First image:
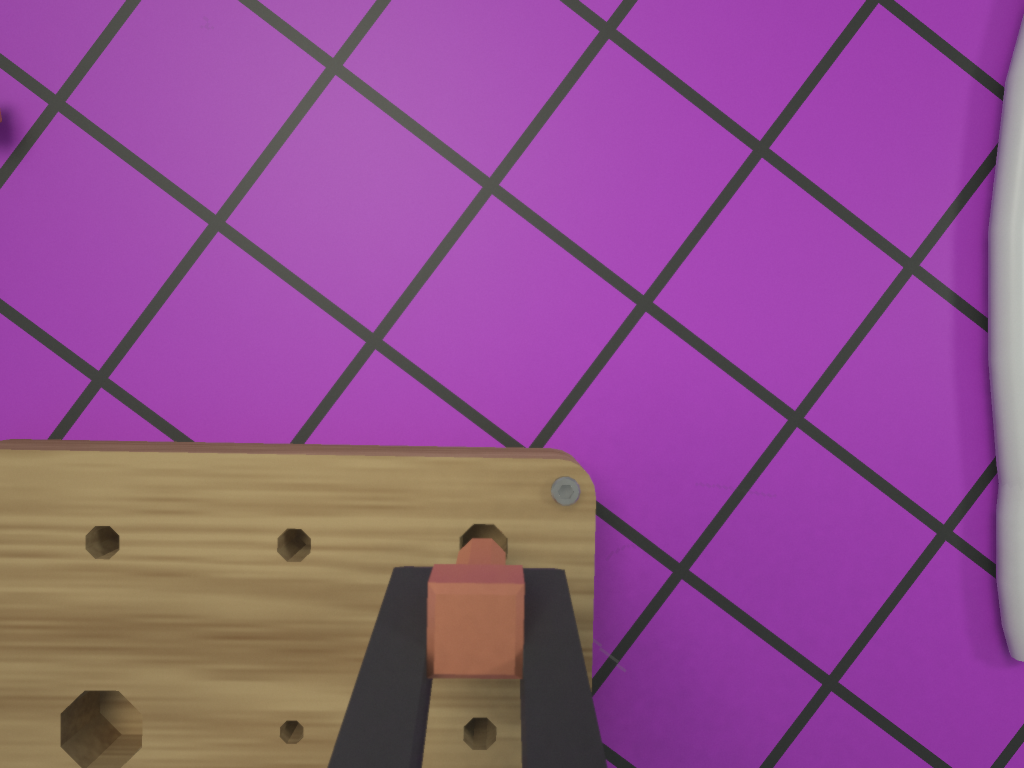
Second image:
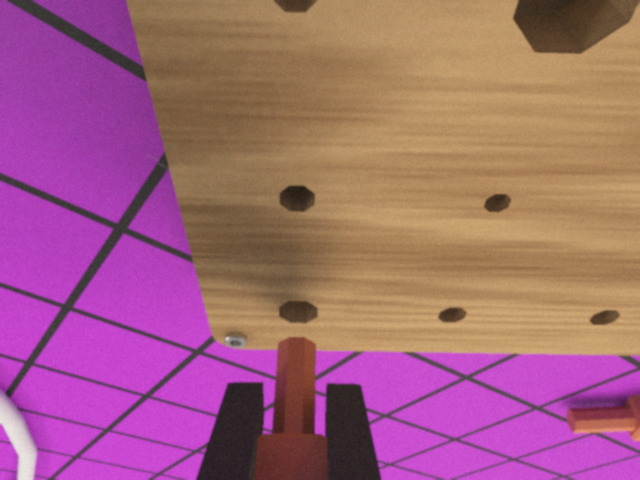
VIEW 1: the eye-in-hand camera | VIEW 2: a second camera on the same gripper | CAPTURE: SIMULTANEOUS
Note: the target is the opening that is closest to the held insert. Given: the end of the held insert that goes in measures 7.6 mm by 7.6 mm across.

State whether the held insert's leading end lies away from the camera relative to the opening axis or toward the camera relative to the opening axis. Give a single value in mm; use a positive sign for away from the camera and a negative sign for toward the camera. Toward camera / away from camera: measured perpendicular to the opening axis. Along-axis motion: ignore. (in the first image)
0
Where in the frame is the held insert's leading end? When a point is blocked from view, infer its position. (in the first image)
(481, 561)
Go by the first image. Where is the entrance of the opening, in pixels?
(483, 547)
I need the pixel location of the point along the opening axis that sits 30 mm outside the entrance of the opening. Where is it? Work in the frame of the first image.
(477, 612)
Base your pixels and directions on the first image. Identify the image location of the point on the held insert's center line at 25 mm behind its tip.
(476, 621)
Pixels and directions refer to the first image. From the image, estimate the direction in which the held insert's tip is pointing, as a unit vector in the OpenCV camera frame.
[-0.02, -0.02, 1.00]
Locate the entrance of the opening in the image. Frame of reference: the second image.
(298, 312)
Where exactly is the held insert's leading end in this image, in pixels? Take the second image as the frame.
(297, 346)
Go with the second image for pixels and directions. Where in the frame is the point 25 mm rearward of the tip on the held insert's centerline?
(292, 476)
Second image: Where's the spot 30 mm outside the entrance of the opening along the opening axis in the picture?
(292, 457)
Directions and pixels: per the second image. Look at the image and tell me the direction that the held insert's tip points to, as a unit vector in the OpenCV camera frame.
[0.00, -0.74, 0.67]
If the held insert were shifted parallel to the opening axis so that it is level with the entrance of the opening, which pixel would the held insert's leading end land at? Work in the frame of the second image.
(298, 312)
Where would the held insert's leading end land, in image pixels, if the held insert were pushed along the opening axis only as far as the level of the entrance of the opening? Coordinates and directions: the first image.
(483, 547)
